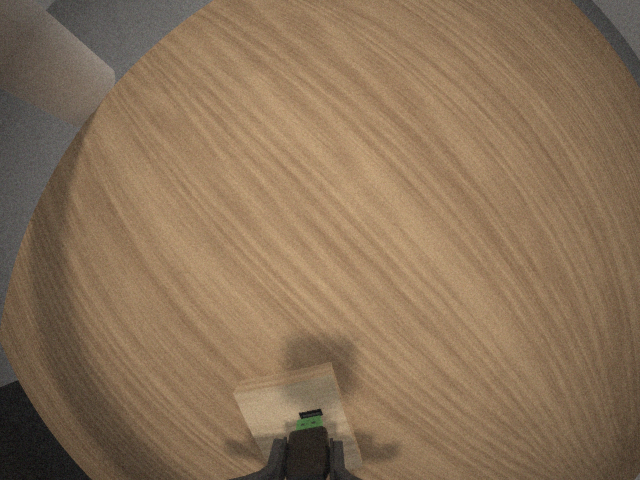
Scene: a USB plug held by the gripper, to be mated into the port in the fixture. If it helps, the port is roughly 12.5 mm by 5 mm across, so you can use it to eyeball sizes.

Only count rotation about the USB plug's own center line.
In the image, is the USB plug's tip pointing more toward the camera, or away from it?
away
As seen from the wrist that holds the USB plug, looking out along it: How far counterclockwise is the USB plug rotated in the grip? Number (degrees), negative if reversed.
+15
